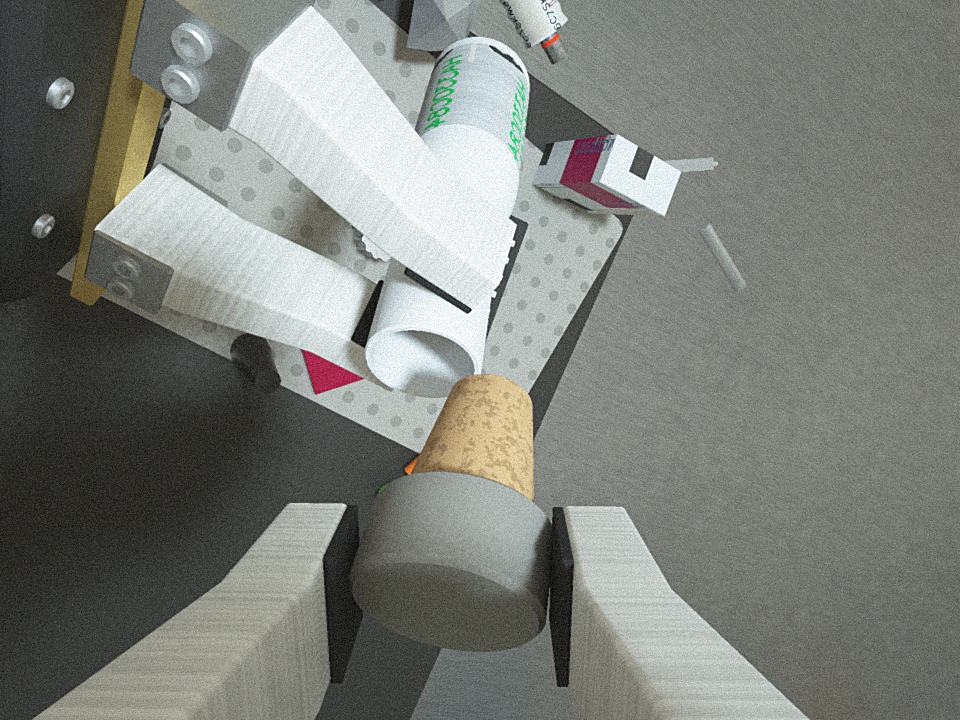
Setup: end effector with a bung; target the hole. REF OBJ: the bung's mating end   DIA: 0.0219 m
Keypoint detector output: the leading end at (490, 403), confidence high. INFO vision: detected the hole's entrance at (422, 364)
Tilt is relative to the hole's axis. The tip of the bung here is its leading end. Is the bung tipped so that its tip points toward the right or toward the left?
Its tip points toward the right.
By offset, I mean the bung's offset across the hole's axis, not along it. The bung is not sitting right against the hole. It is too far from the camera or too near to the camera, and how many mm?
Too near to the camera, by 7 mm.
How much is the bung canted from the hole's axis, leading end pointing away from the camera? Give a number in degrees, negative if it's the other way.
6.0
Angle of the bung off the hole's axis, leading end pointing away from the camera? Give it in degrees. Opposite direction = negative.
6.0
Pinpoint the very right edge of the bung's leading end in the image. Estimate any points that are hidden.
(531, 412)
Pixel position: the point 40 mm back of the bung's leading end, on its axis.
(447, 596)
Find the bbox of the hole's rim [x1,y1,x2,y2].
[370, 330, 474, 395]
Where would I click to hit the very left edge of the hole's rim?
(370, 356)
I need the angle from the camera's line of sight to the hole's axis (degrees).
53.2°
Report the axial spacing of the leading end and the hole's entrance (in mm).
12 mm
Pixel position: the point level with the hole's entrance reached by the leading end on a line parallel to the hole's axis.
(496, 356)
